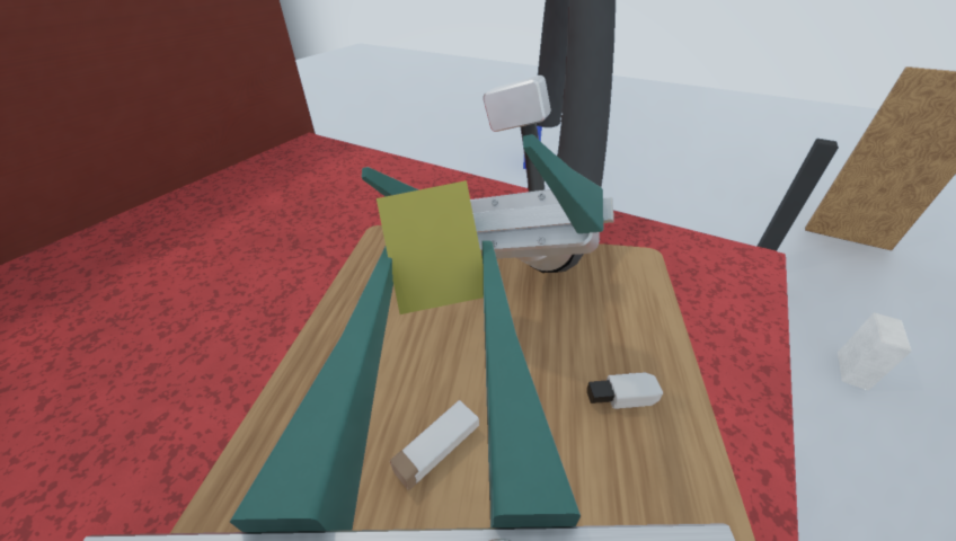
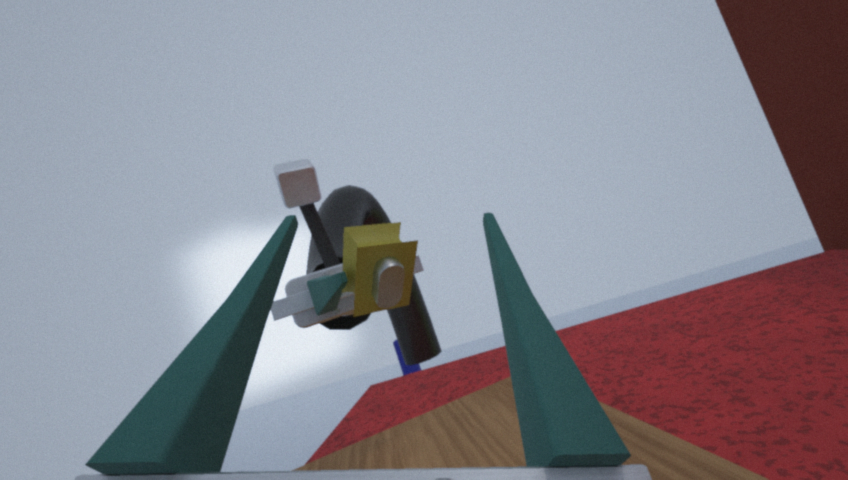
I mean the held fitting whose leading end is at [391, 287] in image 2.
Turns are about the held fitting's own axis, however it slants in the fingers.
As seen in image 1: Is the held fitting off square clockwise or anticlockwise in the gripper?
anticlockwise
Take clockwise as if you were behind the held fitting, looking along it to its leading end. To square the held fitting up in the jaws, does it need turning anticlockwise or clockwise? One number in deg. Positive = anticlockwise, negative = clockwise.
-11
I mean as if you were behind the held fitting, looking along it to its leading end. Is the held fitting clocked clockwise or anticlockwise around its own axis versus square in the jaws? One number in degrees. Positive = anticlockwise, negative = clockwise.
11
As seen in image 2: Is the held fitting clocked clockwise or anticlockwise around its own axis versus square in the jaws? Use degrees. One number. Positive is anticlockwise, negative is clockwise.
-11
